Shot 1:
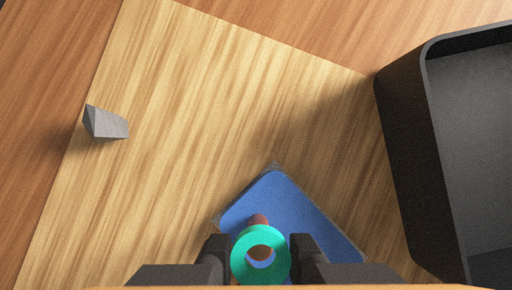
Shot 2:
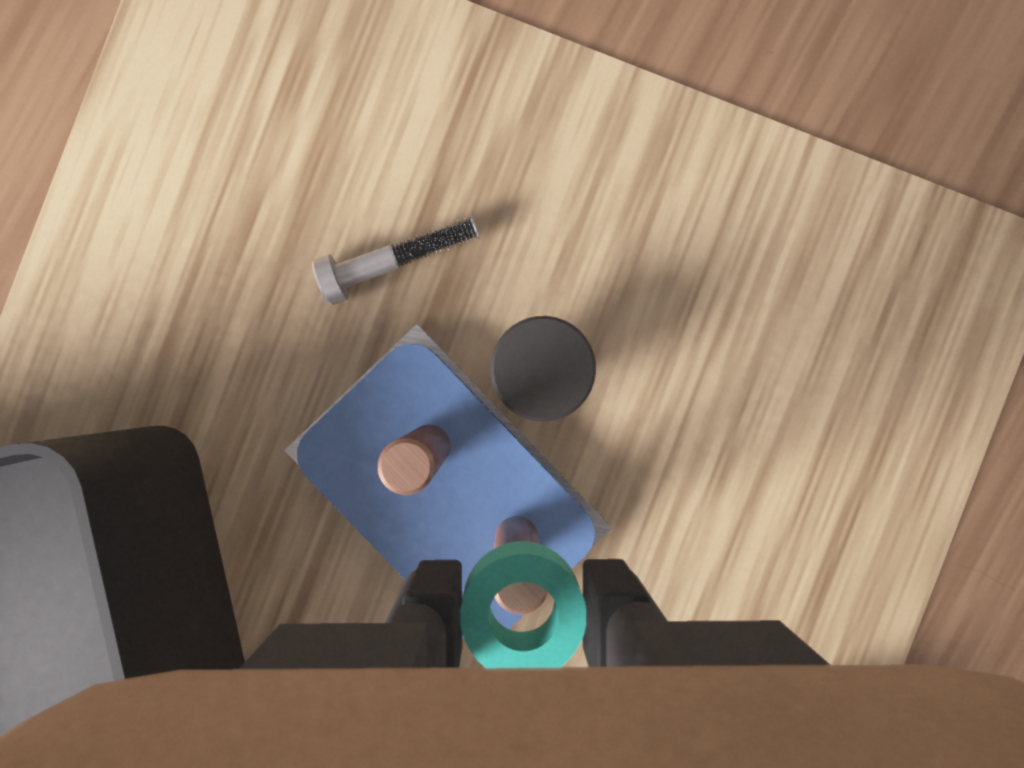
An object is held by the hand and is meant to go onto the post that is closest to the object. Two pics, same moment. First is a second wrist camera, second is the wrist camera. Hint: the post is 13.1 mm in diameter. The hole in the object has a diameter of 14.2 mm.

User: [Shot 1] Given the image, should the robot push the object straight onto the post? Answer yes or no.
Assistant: Yes. It's lined up and straight, so slide it straight on.
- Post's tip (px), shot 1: (259,248)
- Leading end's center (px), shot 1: (260,252)
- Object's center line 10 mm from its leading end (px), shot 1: (260,259)
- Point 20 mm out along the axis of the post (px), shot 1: (260,262)
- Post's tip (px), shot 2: (520,587)
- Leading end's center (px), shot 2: (521,599)
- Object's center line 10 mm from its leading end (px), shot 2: (523,614)
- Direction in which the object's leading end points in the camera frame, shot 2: [-0.01, -0.01, 1.00]
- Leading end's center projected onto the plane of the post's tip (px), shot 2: (520,588)
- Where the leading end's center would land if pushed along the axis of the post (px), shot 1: (259,247)
